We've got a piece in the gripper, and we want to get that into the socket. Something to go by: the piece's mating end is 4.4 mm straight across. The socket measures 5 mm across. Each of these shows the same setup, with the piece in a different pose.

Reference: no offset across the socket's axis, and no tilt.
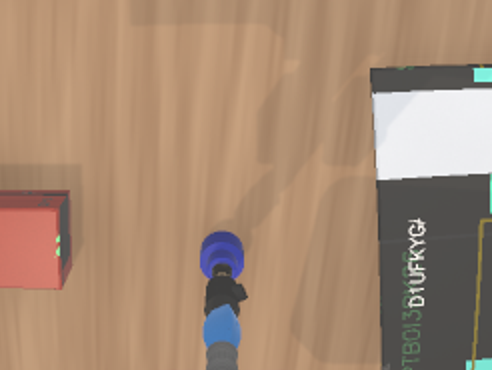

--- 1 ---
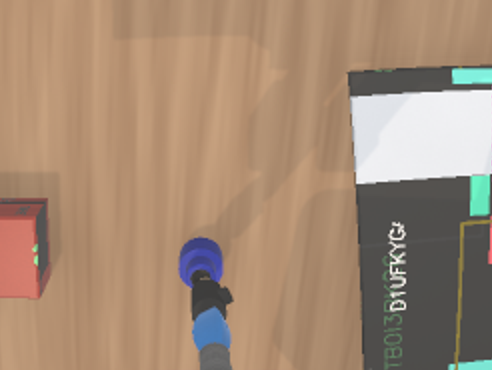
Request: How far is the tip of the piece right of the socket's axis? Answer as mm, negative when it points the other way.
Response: 1.2

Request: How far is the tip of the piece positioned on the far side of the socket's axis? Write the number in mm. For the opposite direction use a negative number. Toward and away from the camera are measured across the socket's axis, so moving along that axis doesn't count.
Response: 0.3
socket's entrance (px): [200, 278]

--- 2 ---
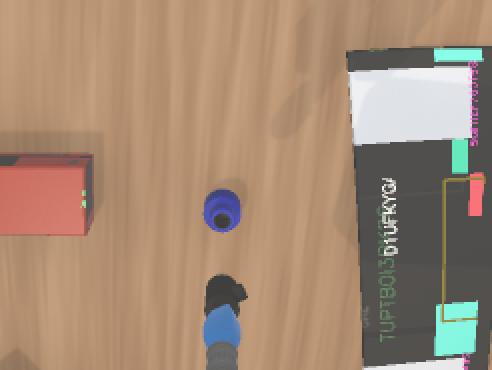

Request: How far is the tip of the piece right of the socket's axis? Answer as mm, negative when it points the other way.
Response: 0.0

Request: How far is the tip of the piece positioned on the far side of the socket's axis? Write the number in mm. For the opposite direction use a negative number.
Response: 0.2
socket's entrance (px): [222, 221]

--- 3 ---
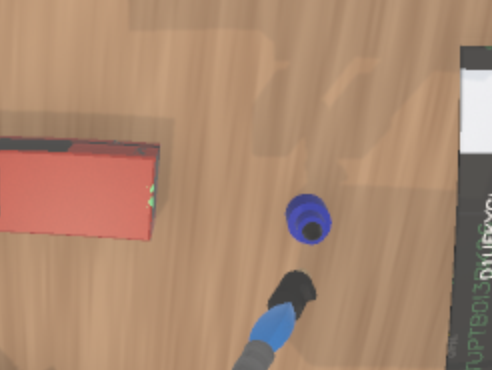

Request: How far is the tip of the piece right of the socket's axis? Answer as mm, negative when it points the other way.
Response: -5.5

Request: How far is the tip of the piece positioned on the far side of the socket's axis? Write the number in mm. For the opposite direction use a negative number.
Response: 5.0
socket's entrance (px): [312, 231]

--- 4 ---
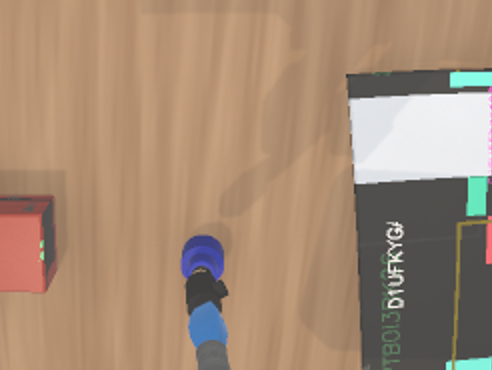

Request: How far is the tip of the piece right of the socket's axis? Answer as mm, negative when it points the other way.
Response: -0.5

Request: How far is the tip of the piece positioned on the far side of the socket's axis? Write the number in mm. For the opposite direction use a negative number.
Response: -3.4
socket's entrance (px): [201, 275]

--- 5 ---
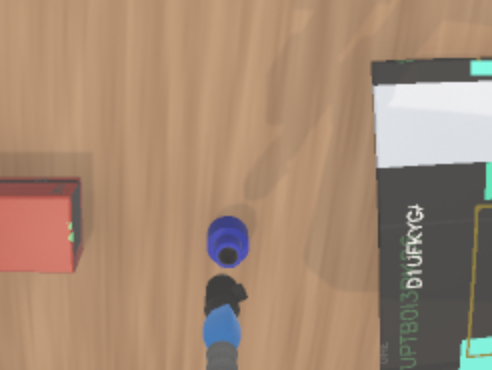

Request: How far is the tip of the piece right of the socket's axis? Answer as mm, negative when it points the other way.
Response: -1.7

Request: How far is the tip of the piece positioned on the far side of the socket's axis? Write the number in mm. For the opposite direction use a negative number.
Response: -0.3
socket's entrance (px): [228, 256]

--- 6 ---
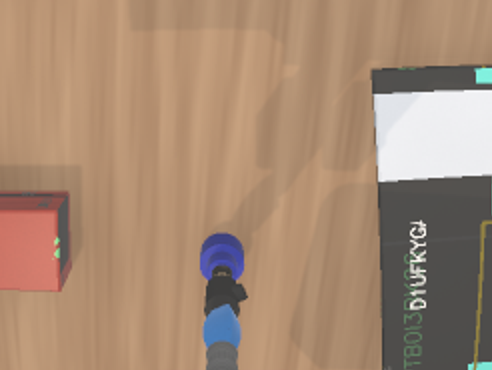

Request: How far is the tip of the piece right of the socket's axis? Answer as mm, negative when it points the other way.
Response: 0.0

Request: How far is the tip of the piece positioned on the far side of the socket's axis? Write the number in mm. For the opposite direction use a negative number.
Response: 0.0
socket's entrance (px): [222, 274]

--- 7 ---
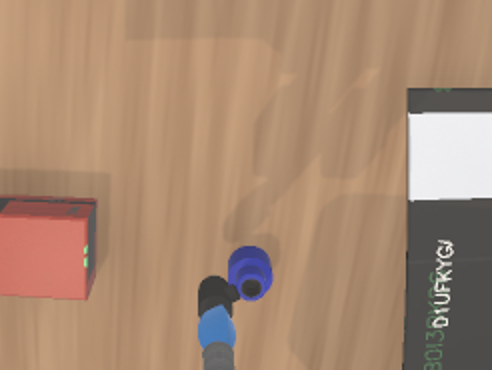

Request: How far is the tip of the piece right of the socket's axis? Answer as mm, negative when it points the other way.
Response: -9.4

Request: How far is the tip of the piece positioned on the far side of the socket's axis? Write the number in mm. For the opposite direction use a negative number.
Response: -2.7
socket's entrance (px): [251, 288]
